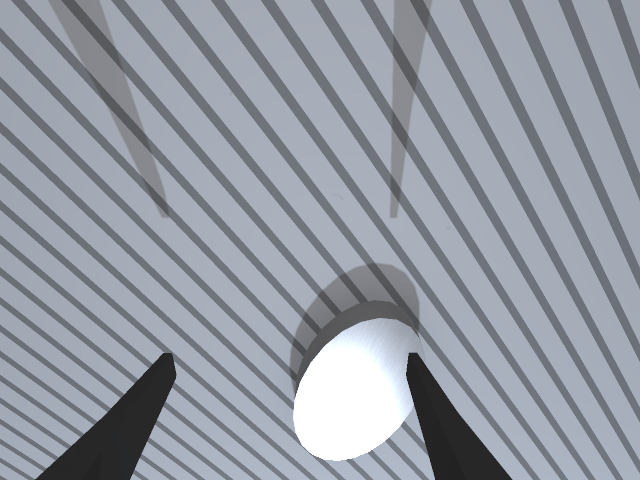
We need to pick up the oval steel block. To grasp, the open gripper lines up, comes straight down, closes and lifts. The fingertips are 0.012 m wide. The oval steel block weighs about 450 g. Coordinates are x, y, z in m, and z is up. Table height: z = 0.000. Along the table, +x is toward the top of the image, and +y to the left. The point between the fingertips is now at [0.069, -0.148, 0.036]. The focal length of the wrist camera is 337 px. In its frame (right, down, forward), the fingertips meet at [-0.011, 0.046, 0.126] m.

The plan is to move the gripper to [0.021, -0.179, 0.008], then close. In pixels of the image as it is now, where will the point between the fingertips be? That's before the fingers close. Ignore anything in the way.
[358, 400]

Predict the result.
It's held firmly, and lifts cleanly.
